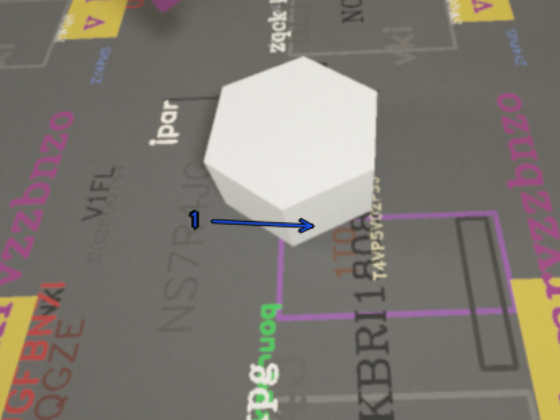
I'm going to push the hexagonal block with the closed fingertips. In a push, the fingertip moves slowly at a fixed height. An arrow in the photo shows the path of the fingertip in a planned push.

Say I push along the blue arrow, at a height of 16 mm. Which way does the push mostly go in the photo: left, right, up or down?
right

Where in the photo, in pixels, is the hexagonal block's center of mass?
[298, 149]

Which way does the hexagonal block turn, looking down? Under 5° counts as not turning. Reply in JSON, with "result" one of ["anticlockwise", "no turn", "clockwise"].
{"result": "anticlockwise"}
